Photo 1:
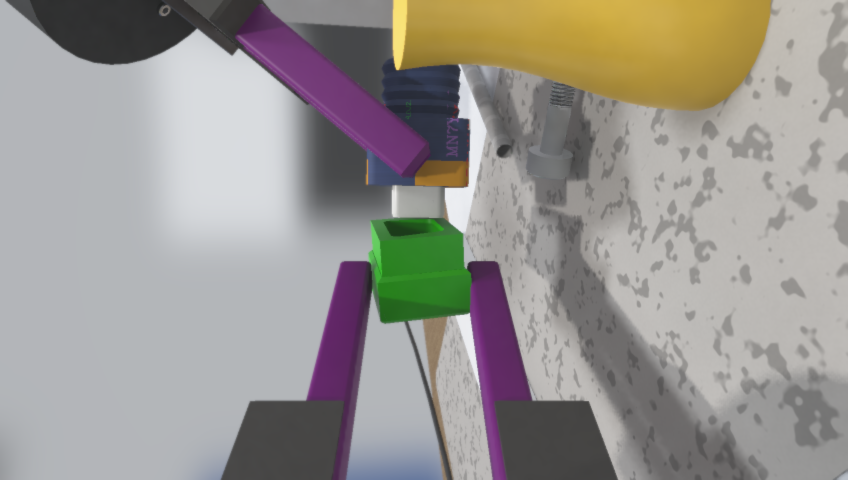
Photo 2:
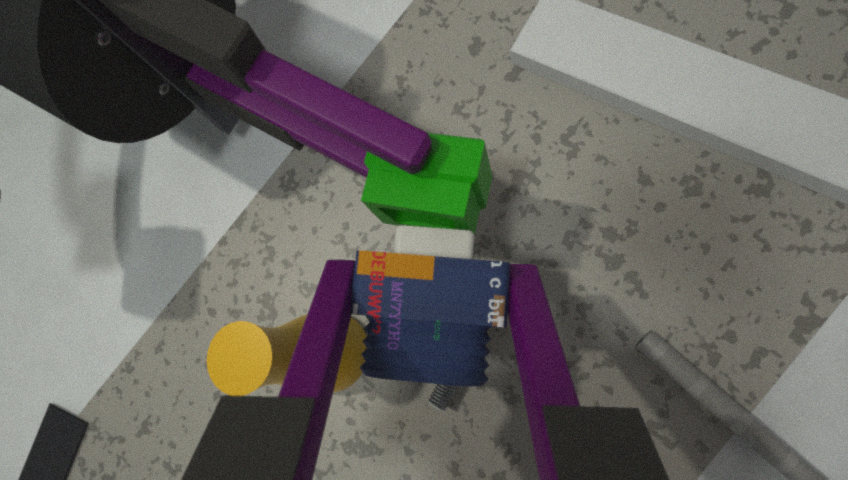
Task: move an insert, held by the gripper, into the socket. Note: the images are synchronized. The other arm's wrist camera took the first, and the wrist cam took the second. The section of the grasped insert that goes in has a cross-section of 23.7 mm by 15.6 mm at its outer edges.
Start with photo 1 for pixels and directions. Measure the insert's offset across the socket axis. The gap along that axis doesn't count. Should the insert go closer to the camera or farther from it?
Closer
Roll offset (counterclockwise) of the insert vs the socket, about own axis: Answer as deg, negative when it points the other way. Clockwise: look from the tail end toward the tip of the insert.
-12
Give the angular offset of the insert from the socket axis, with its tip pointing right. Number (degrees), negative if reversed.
-4
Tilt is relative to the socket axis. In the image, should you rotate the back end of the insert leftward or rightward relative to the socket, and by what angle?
Leftward, 4°
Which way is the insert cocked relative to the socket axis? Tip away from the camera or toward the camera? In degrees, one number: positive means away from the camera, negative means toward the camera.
-8
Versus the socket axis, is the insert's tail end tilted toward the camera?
No
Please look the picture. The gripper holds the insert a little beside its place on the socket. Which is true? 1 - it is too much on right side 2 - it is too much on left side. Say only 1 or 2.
1
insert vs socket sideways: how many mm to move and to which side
2 mm, left
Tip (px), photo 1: [419, 216]
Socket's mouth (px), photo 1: [412, 226]
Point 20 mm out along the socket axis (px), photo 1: [409, 160]
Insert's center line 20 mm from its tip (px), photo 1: [420, 151]
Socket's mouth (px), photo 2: [419, 220]
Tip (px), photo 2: [435, 232]
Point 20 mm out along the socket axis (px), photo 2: [404, 283]
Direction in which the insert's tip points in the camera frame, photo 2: [0.08, -0.98, 0.15]
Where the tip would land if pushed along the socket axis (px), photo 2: [436, 225]
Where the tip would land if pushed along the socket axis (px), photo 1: [419, 222]
